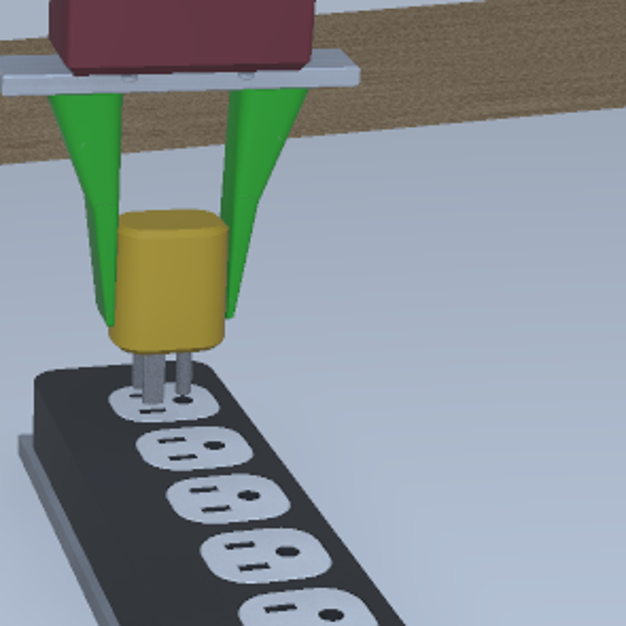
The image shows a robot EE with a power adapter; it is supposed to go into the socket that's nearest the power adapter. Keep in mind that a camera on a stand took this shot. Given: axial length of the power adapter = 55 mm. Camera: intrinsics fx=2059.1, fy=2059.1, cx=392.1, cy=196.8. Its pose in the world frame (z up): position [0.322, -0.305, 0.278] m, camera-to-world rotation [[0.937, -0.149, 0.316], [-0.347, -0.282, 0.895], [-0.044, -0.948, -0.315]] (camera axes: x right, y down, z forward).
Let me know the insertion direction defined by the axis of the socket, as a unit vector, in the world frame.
[-0.11, 0.00, -0.99]
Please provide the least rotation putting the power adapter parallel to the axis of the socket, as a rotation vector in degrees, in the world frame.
[0, 0, 0]
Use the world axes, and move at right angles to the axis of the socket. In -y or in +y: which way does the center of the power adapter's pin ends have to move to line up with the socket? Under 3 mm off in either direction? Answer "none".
none
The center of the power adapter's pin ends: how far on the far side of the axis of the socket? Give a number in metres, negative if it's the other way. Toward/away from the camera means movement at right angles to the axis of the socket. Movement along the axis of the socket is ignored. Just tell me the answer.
0.0000
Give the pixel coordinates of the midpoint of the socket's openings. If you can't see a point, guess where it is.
(164, 401)
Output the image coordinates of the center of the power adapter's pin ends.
(164, 394)
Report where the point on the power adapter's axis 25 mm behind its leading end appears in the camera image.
(166, 316)
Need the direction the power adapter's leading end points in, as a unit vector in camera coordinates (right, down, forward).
[-0.06, 0.96, 0.27]
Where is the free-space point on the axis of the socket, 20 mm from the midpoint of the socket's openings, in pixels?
(165, 339)
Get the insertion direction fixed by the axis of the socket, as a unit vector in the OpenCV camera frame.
[-0.06, 0.96, 0.28]
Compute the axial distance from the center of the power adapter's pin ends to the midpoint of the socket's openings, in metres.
0.0023
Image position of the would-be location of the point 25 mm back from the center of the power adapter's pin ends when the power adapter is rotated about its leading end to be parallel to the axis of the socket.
(166, 317)
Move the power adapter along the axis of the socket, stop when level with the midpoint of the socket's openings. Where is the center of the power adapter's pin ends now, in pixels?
(164, 401)
